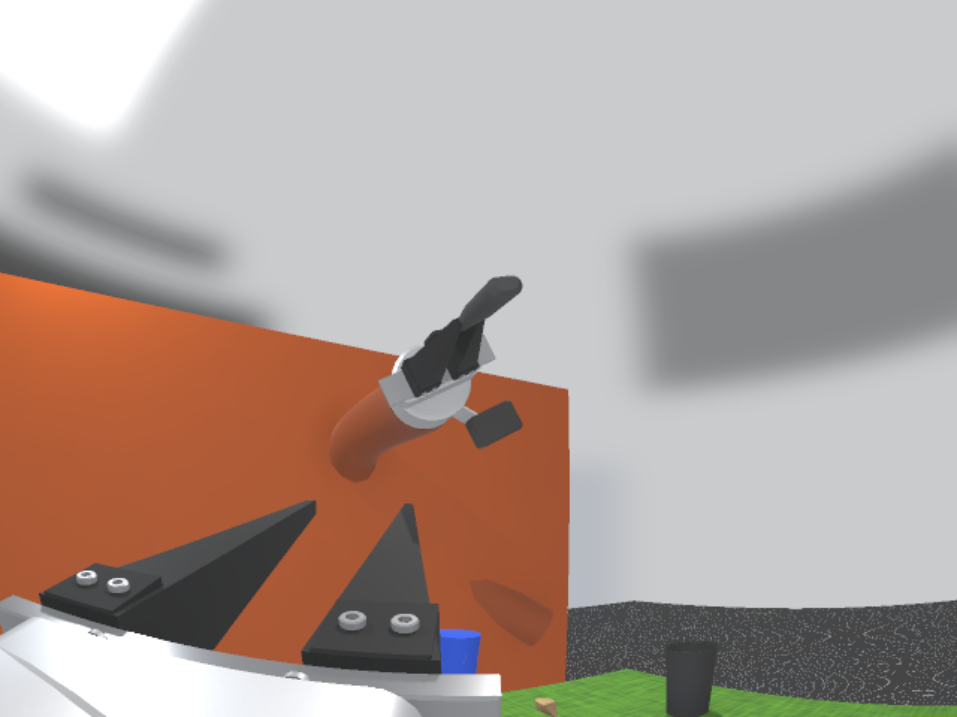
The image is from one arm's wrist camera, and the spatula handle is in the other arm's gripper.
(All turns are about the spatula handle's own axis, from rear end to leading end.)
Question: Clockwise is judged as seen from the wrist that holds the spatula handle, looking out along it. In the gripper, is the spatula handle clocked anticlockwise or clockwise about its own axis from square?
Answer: Anticlockwise
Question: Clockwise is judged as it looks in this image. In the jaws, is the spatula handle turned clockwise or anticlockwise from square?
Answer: Clockwise
